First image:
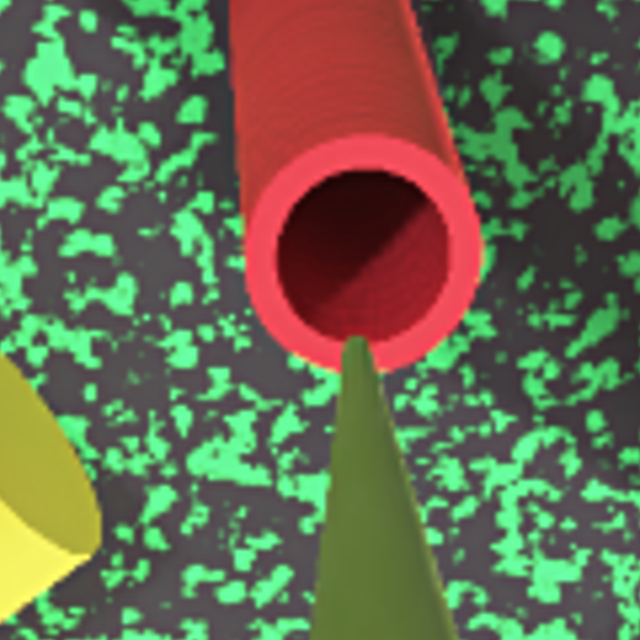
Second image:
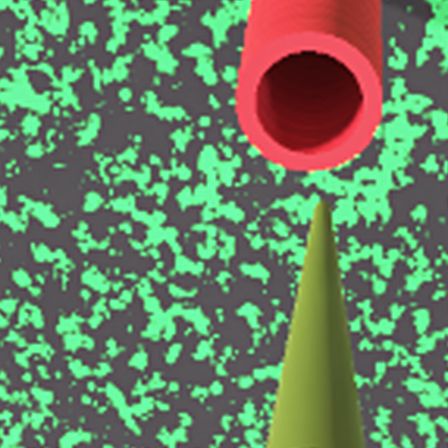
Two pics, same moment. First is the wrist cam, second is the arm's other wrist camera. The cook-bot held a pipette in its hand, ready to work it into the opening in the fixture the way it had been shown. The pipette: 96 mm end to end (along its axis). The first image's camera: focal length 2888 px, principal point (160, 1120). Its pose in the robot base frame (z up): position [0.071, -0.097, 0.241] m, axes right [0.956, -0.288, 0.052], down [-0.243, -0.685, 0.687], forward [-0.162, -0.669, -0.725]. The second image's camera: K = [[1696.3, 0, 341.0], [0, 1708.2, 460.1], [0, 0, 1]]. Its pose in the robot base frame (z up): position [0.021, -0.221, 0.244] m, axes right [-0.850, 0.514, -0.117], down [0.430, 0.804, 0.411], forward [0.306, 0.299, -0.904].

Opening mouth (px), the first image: (363, 257)
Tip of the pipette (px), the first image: (356, 349)
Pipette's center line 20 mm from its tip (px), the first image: (367, 467)
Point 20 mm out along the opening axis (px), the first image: (379, 343)
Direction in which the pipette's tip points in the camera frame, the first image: [0.03, -0.56, 0.83]
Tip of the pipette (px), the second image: (322, 208)
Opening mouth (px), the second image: (309, 103)
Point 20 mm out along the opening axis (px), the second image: (304, 177)
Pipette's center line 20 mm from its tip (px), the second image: (320, 296)
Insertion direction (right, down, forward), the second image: [0.01, -0.56, 0.83]
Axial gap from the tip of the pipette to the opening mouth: 26 mm
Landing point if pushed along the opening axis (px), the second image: (327, 110)
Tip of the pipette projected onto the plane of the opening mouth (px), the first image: (338, 237)
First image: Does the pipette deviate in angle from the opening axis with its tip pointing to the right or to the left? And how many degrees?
Right, 1 deg
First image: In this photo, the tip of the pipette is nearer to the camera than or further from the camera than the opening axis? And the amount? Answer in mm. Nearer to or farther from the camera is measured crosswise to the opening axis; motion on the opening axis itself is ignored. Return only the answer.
Nearer, 2 mm
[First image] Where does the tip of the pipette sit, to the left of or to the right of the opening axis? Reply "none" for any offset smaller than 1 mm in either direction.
Left
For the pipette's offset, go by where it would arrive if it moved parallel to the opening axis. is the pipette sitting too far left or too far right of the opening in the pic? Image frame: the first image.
too far left
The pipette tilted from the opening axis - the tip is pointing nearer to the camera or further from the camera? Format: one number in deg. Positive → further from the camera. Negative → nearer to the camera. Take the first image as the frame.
-2
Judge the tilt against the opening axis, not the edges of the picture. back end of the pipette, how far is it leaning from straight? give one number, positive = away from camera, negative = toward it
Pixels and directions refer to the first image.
+2°
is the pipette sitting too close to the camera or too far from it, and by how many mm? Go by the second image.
too far from the camera, 1 mm
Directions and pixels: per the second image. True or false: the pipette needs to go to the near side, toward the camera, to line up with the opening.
True
